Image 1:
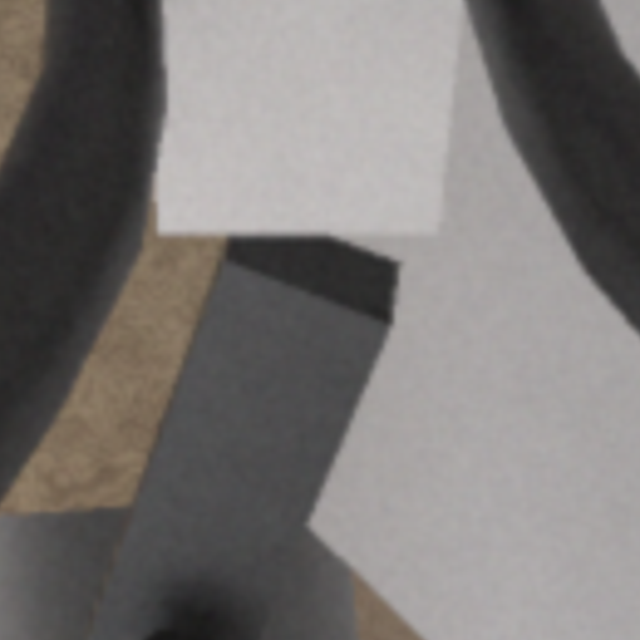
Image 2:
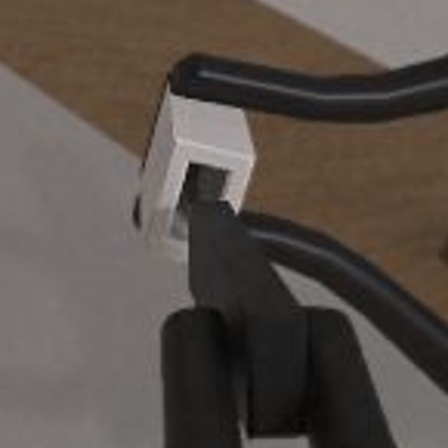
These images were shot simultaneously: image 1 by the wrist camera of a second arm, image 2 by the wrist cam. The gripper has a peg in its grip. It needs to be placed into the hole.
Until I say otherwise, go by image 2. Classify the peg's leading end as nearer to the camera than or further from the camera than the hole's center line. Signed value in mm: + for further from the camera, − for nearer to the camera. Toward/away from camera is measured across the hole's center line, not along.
1.9

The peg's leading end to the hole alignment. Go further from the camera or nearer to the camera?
nearer

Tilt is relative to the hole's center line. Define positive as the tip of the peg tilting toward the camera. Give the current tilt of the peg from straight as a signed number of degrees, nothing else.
-12

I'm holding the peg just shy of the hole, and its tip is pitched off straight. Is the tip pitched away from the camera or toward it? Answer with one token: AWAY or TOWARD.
AWAY

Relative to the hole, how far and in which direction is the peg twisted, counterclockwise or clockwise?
It's twisted 15° counterclockwise.

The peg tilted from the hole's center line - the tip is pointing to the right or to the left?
left
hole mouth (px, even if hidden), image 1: (289, 165)
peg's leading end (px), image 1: (316, 255)
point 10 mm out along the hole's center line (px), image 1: (281, 297)
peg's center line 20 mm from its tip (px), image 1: (222, 495)
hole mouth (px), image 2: (197, 206)
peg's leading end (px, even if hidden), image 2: (207, 242)
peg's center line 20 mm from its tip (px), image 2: (235, 297)
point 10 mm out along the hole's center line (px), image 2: (202, 247)
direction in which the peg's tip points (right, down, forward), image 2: [-0.05, -0.05, 1.00]
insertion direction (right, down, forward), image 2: [0.01, -0.27, 0.96]
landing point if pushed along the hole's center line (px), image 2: (204, 221)
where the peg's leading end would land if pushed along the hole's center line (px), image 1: (321, 185)

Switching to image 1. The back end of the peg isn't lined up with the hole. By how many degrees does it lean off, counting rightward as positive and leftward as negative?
-13°

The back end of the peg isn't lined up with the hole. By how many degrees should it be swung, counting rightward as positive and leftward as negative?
+13°
